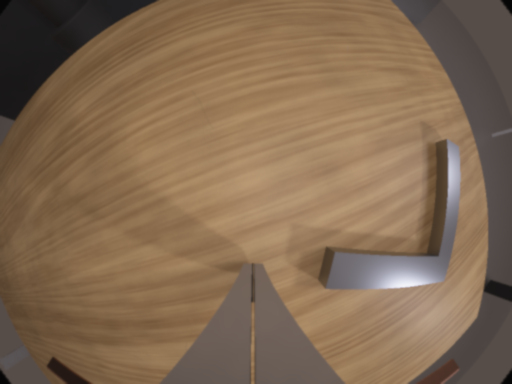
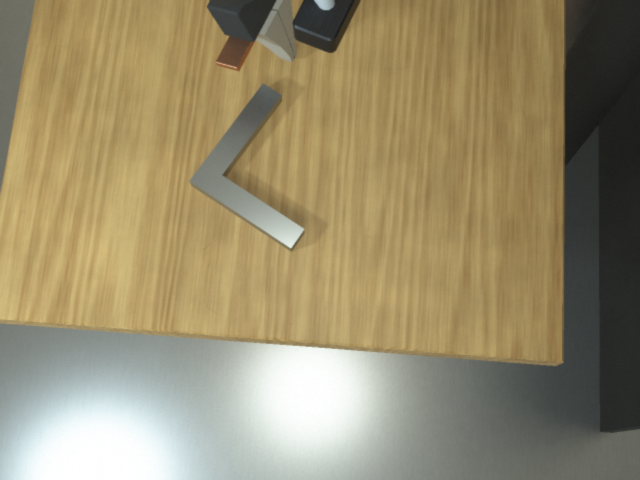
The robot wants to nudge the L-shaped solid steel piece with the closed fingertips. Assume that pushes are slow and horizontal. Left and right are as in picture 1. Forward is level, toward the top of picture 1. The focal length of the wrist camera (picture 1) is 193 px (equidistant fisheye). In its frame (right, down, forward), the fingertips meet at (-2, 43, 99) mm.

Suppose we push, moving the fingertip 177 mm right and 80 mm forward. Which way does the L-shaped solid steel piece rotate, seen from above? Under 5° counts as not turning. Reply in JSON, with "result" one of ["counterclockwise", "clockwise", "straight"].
{"result": "clockwise"}

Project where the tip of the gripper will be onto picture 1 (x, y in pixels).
(453, 151)

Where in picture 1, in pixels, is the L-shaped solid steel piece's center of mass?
(425, 235)
